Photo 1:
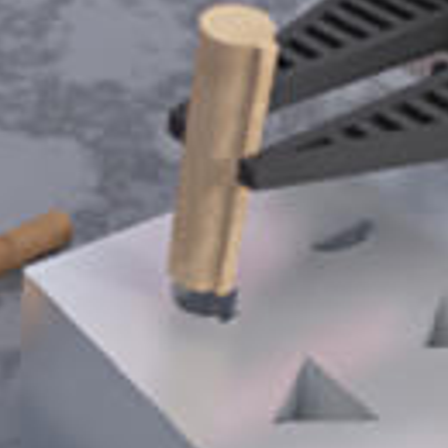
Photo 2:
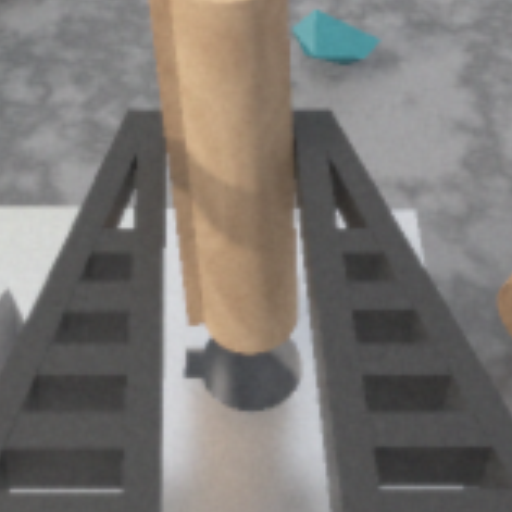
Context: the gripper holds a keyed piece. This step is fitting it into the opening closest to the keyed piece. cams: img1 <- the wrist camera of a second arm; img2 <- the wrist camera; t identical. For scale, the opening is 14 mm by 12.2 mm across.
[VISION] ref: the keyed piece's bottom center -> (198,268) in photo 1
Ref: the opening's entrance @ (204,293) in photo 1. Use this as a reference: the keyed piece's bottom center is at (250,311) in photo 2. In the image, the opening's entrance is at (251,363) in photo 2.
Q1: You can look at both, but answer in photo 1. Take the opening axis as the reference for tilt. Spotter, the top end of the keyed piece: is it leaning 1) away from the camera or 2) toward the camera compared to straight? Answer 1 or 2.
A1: 2
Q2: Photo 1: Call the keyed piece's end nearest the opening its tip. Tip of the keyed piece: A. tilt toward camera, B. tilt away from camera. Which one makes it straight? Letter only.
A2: A
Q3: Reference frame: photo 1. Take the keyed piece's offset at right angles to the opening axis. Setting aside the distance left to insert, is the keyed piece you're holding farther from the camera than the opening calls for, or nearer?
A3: Nearer
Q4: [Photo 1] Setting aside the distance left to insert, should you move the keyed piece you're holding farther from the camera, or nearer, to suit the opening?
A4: Farther
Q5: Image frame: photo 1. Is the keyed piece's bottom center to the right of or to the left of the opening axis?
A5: Left
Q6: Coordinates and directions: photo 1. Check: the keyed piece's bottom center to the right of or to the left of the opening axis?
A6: Left
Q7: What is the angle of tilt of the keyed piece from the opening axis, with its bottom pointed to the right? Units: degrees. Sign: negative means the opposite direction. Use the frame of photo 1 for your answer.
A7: -1.4
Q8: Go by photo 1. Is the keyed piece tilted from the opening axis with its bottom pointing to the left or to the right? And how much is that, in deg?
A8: Left, 1.4 degrees
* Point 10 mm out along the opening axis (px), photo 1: (209,250)
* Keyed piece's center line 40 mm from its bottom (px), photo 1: (228,79)
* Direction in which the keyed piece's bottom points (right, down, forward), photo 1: [-0.07, 0.75, 0.65]
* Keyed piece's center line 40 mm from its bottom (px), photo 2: (232,48)
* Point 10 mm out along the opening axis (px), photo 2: (251,310)
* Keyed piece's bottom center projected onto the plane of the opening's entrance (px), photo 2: (250,347)
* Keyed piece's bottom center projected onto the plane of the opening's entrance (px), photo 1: (194,298)
